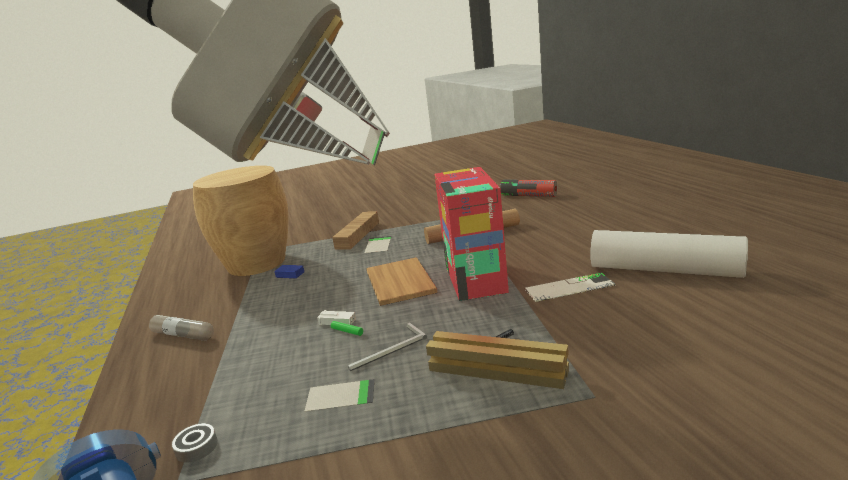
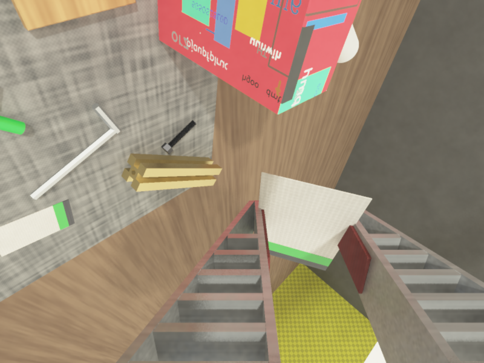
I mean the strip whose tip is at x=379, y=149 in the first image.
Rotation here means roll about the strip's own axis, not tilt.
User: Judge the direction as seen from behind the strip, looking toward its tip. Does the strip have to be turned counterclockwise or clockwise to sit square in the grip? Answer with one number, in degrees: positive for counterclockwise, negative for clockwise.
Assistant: +17
